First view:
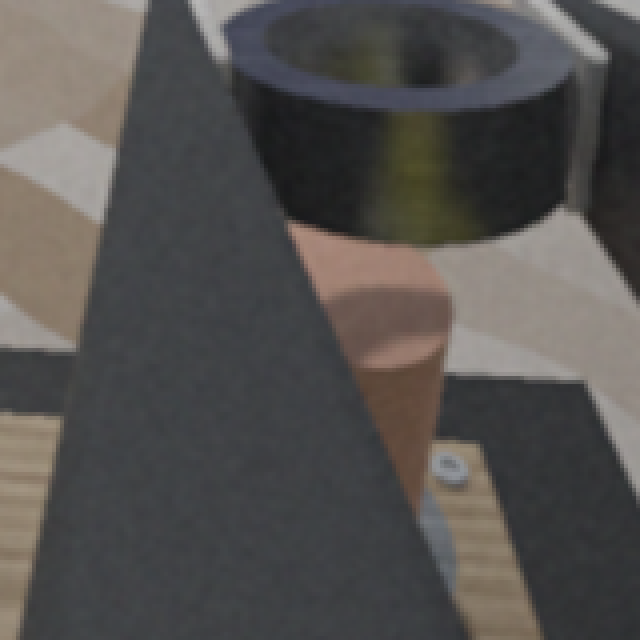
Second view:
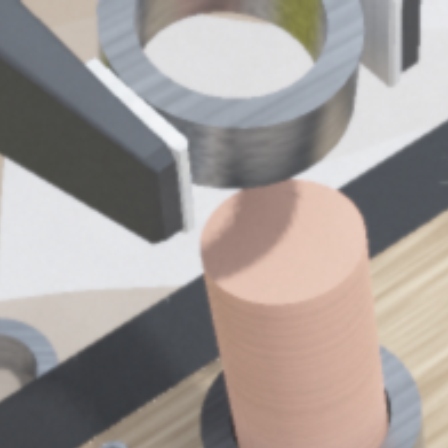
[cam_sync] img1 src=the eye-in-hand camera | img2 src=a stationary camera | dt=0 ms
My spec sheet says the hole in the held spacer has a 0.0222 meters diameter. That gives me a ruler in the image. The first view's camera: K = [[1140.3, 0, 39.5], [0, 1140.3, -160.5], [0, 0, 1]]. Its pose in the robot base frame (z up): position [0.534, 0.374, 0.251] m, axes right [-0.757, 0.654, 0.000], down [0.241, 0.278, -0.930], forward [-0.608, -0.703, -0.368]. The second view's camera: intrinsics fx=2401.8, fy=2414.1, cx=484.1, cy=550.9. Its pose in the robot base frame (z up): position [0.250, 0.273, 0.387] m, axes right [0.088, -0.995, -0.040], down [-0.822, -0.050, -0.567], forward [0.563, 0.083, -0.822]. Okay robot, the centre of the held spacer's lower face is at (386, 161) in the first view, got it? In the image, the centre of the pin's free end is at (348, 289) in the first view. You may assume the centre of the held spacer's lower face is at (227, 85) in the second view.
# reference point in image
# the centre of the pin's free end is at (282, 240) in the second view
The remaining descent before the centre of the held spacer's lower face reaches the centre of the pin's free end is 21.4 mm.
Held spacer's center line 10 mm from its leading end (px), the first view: (386, 58)
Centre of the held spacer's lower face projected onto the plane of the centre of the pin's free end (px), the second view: (249, 209)

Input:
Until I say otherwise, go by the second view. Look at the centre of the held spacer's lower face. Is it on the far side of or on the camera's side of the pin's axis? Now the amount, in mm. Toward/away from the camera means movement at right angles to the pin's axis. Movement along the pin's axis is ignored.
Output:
Far side, 6.0 mm

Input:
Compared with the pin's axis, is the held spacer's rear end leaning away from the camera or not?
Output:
No

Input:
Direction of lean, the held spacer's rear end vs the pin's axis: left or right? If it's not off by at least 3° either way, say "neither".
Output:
Right
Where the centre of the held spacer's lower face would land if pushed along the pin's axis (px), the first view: (361, 340)
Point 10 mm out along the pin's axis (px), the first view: (358, 211)
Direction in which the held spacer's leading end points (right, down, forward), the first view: [0.04, 0.98, 0.18]
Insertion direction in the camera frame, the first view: [0.00, 0.93, 0.37]
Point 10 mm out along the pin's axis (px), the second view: (273, 184)
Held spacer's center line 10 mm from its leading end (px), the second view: (230, 30)

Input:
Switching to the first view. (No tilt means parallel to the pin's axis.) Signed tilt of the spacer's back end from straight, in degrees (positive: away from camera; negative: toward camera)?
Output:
+10°

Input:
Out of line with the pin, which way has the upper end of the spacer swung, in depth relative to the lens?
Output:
Away from the lens
